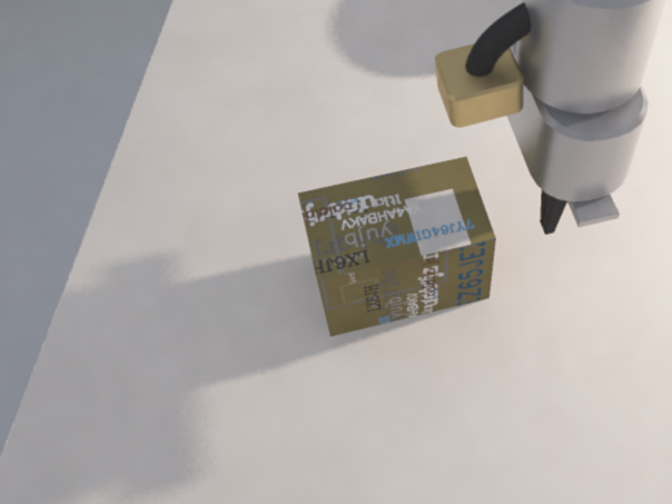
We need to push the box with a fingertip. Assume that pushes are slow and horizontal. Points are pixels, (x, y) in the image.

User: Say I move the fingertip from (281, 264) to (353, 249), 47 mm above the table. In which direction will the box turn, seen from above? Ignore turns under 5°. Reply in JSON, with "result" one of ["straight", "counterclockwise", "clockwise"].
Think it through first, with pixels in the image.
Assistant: In the image, it goes mostly right.
The center of mass is at (397, 247). Projected to the push's height, it's at (397, 241).
The push's line passes through the center of mass.
Pushing right, through the center of mass, slides it with almost no turn.
Answer: {"result": "straight"}
